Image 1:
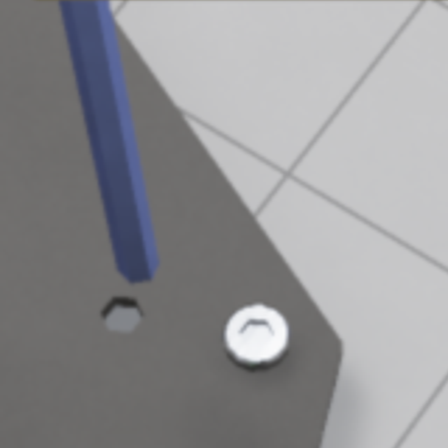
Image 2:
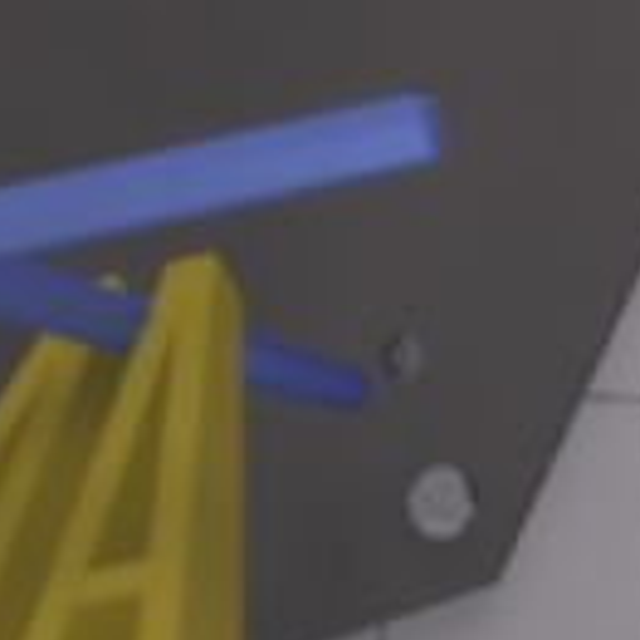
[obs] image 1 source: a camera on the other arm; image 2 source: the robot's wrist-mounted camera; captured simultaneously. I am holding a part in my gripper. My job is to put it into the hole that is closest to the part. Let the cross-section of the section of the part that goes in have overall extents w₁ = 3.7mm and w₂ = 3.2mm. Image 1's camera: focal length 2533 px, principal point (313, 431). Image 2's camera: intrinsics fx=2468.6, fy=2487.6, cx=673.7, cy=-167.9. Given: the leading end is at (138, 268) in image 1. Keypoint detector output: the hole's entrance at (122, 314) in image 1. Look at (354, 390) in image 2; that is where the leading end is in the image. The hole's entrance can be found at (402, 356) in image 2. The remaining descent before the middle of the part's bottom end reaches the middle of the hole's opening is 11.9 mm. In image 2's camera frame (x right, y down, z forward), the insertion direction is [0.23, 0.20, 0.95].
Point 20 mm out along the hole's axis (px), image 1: (104, 209)
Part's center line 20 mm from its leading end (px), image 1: (111, 133)
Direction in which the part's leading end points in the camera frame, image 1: [0.05, 0.49, 0.87]
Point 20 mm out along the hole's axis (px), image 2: (319, 355)
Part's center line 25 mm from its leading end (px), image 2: (254, 361)
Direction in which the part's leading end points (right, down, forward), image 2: [0.17, 0.29, 0.94]
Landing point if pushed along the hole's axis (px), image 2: (402, 389)
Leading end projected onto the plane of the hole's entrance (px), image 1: (147, 328)

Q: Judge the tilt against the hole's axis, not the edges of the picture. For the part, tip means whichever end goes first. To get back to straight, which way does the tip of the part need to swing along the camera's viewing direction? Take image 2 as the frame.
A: Toward the camera

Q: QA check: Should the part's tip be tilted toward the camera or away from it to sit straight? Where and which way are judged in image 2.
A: The tip should be tilted 3° toward the camera.

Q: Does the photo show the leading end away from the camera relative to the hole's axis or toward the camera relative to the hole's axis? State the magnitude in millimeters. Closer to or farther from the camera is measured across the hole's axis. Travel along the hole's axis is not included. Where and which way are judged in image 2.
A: 0 mm

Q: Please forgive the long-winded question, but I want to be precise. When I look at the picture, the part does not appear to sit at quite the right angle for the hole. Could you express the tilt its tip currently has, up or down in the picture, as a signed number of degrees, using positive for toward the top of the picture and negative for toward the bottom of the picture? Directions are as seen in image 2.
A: -5°

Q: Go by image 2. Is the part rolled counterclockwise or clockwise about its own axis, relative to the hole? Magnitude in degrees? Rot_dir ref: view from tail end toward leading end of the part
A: 15° counterclockwise

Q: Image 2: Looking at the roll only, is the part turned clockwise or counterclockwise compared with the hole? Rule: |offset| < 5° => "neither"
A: Counterclockwise

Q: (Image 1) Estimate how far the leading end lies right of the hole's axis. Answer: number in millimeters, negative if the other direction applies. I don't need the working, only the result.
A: 2

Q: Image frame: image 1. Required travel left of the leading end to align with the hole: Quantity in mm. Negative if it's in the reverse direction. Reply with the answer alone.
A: 2
